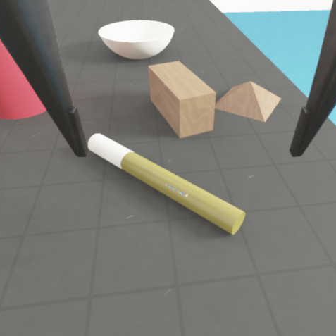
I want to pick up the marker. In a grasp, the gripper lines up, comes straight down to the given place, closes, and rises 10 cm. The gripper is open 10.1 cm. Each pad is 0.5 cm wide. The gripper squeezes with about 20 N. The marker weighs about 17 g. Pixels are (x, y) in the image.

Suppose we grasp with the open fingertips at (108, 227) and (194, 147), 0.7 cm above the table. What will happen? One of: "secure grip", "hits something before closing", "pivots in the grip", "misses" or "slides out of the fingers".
secure grip
